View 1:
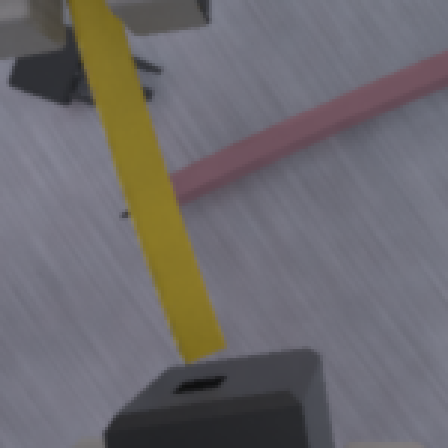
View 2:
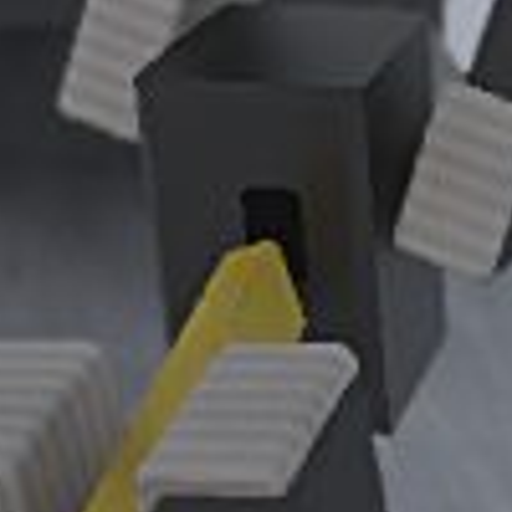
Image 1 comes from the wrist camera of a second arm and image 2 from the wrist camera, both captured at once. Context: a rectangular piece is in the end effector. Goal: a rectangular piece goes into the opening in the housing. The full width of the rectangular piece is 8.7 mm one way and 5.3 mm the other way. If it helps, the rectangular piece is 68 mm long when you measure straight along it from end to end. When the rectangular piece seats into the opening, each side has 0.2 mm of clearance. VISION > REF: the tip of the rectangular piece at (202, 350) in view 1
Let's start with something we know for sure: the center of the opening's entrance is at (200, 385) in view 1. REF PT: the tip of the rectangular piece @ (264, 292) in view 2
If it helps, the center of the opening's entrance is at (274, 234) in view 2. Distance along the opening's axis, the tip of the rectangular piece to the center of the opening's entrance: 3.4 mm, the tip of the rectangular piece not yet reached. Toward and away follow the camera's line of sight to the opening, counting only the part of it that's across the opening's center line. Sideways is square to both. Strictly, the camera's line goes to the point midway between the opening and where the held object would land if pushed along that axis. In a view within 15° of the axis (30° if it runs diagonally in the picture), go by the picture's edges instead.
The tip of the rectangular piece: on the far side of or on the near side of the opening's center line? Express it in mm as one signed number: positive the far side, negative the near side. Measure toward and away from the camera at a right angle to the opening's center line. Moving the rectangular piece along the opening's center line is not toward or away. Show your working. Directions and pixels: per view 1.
View 1: tip at (202, 350), opening at (200, 385)
View 2: tip at (264, 292), opening at (274, 234)
Let g be the gap along the axis, d the offset away from view 1's camera, and s the offset to the right in view 1
s ≈ 0.9 mm
In view 1 it looks 4.0 mm out along the axis: 0.99 g + 0.14 d = 4.0
In view 2 it looks 2.4 mm across the axis (right is positive): 0.77 d - 0.64 s = 2.4
Solving: g = 3.5 mm, d = 3.9 mm
So: 3.9
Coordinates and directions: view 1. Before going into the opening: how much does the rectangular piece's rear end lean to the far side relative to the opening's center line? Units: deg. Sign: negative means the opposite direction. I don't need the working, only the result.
-5
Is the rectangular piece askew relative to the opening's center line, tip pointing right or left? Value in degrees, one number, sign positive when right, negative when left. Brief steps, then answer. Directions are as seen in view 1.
Tip at (202, 350)
30 mm back along its center line: (120, 106)
If it were straight, that would be at (172, 94)
The difference has a component of 52.4 px left
At about 8.49 px/mm, that's 52.4 / 8.49 = 6.2 mm
Its rear end leans asin(6.2 / 30) = 12° that way, so its tip points right
So: 12
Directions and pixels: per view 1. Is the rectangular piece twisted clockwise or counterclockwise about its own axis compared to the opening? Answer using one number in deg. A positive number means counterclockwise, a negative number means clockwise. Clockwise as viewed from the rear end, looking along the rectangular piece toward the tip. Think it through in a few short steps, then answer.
Across its tip, its midline runs from (182, 358) to (222, 341)
Matched to the opening, that would run from (182, 357) to (222, 343)
So it's rolled about 16° counterclockwise
So: 16
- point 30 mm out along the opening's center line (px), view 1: (167, 122)
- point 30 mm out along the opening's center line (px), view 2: (146, 400)
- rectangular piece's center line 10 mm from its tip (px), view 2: (244, 332)
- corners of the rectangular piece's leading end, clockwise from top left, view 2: (220, 254), (275, 238), (307, 329), (253, 344)
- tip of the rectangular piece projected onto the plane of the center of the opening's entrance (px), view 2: (276, 275)
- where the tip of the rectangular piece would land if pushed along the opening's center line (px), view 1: (206, 379)
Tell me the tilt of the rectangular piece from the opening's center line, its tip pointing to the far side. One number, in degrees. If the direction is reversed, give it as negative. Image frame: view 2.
12
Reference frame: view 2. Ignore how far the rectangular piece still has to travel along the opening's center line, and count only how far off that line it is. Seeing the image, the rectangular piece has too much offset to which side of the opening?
The right
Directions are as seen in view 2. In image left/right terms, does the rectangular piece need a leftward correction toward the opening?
Yes
